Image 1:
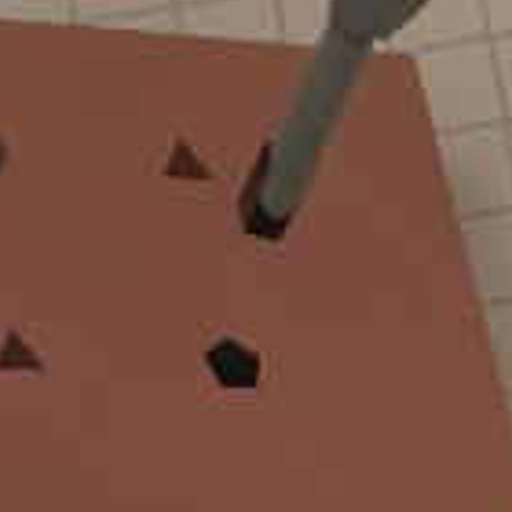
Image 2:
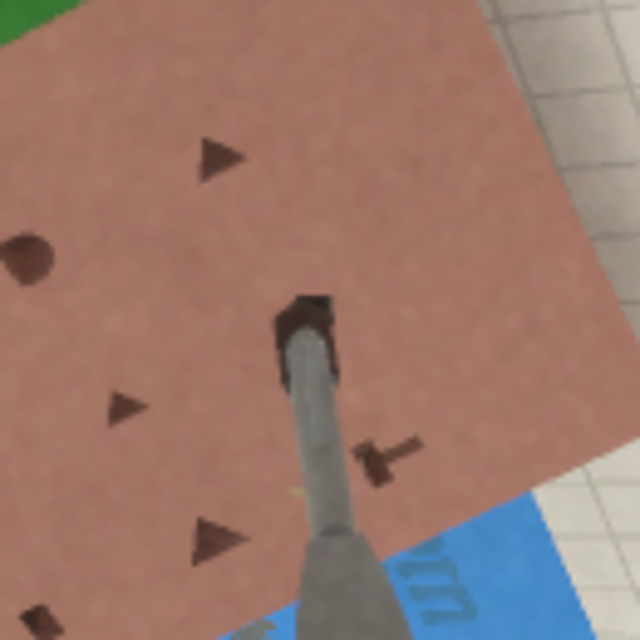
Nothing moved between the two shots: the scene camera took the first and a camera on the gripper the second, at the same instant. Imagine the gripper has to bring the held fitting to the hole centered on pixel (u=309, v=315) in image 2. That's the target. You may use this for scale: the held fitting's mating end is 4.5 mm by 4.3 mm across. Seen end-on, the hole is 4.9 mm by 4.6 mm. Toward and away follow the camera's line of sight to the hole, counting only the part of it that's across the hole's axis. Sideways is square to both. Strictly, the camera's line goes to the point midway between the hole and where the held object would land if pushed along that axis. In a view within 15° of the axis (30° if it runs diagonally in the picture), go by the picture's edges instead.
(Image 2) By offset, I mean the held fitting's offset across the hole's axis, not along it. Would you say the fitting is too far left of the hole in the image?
Yes
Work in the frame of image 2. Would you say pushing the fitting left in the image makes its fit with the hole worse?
Yes
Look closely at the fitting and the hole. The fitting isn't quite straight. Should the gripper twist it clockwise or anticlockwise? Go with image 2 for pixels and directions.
anticlockwise
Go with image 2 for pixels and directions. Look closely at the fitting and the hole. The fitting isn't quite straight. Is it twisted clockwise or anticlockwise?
clockwise
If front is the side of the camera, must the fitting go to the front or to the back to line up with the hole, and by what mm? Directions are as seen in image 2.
To the back, 7 mm.
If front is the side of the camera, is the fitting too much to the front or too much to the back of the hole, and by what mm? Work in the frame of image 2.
Too much to the front, 7 mm.
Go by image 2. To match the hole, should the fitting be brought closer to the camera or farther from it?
Farther
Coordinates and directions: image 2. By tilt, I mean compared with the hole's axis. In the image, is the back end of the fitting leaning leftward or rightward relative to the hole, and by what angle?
Leftward, 8°
